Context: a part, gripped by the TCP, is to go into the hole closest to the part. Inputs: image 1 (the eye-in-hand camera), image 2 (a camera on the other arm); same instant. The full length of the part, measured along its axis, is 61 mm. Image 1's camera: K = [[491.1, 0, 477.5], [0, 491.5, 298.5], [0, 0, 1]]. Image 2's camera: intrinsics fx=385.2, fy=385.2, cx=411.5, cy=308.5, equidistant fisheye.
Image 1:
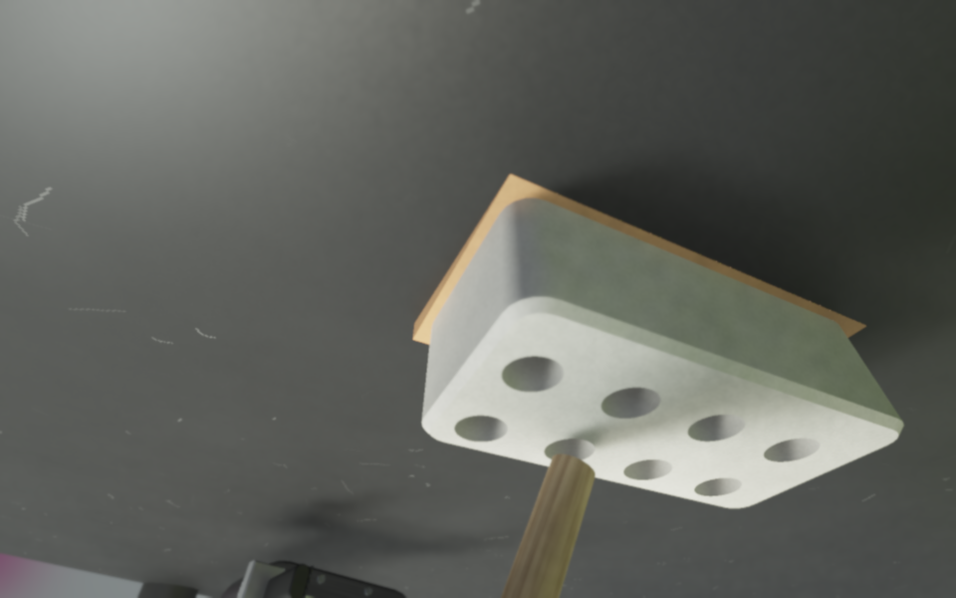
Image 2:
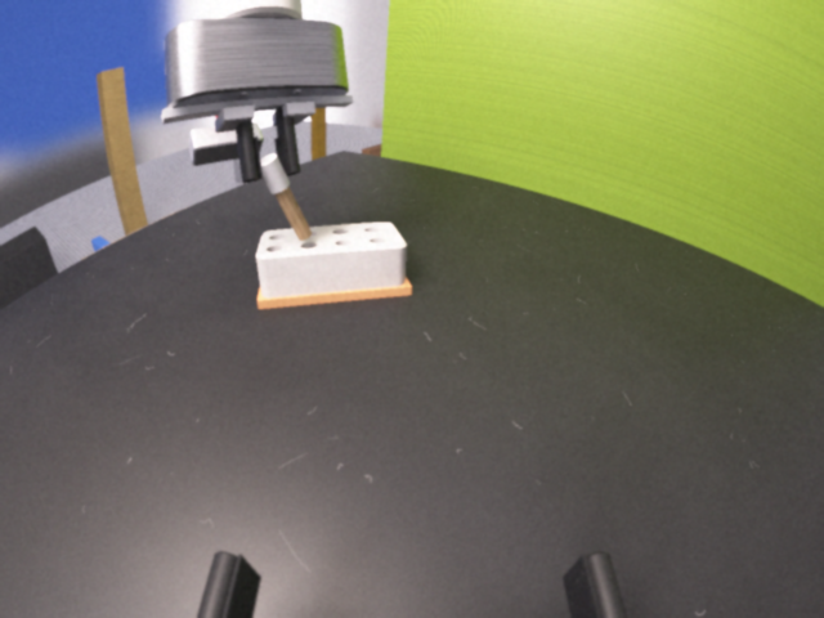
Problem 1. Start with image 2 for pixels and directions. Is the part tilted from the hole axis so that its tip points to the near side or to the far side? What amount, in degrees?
Far side, 13°
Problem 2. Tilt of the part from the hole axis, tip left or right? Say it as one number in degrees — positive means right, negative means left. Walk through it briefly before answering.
Tip at [305, 235]
50 mm back along its center line: [273, 174]
If it were straight, that would be at [301, 163]
The difference has a component of 27.4 px left
At about 1.57 px/mm, that's 27.4 / 1.57 = 17.5 mm
Its tail end leans asin(17.5 / 50) = 20° that way, so its tip points right
Final answer: 20
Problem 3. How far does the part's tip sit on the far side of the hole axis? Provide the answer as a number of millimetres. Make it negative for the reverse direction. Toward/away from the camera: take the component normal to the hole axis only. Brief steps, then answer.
Image 2: tip at [305, 235], hole at [308, 245]
Image 1: tip at [573, 466], hole at [569, 450]
Let g be the gap along the axis, d the offset away from image 2's camera, and s the offset to the right in image 2
s ≈ -2.0 mm
In image 2 it looks 6.9 mm out along the axis: 0.94 g + 0.35 d = 6.9
In image 1 it looks 3.5 mm out along the axis: 0.9 g - 0.36 d + 0.25 s = 3.5
Solving: g = 5.9 mm, d = 3.7 mm
Final answer: 3.7
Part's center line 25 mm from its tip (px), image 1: [536, 578]
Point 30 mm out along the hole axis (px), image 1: [586, 590]
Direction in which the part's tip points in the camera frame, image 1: [0.41, -0.69, 0.60]
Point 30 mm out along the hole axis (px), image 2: [306, 203]
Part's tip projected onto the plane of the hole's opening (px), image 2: [305, 244]
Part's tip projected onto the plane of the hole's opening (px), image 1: [570, 442]
